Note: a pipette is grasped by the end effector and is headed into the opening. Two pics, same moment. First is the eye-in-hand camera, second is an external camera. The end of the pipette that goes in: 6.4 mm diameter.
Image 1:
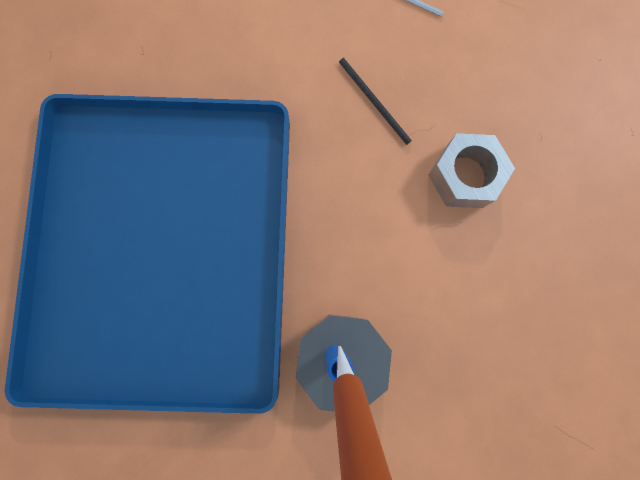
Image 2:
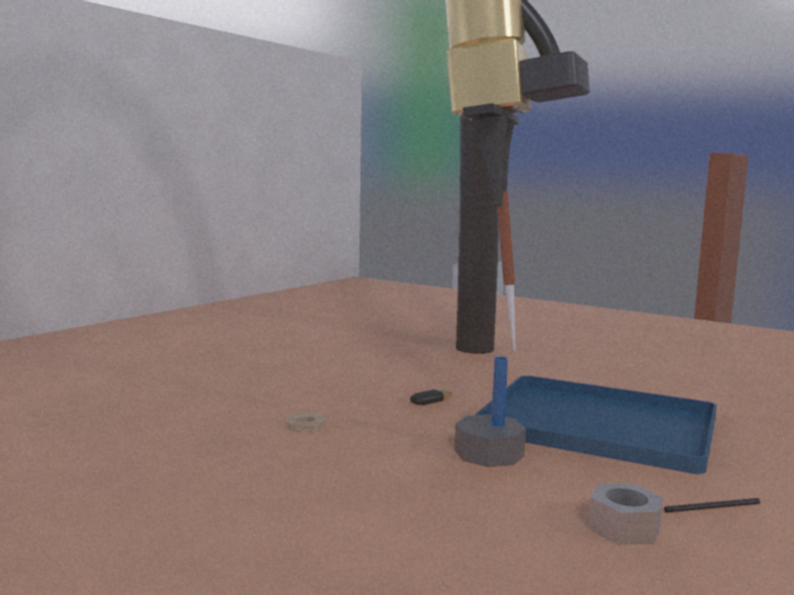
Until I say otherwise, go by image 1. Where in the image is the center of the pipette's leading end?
[339, 347]
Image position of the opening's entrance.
[340, 370]
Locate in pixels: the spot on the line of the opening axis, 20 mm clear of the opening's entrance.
[343, 378]
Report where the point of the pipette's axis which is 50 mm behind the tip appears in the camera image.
[347, 388]
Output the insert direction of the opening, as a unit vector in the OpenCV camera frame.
[-0.01, 0.14, 0.99]
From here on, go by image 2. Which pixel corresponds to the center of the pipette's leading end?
[514, 351]
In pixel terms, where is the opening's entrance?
[501, 358]
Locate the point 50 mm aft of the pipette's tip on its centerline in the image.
[509, 283]
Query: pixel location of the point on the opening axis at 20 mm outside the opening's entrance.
[502, 331]
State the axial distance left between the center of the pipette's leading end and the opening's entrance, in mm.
6.4 mm
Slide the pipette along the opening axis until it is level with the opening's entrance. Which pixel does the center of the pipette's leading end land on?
[514, 359]
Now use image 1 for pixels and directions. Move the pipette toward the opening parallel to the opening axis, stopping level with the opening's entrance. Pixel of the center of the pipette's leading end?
[338, 345]
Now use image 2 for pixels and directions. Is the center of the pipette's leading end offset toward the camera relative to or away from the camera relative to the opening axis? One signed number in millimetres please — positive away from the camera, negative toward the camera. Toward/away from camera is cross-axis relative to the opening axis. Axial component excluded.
-1.8
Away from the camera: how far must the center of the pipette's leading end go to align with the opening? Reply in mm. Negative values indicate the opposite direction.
1.8
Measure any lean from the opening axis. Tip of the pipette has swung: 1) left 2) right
2
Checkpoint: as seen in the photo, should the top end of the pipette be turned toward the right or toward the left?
right
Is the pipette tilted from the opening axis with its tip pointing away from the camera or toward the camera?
toward
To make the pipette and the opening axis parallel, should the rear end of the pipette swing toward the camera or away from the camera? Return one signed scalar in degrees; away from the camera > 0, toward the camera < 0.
-2
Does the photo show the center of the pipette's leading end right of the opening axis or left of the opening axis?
right
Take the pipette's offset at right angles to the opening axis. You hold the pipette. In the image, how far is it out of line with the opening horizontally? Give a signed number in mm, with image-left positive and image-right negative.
-9.6 mm
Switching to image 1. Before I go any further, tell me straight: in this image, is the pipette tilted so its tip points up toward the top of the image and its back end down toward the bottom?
Yes
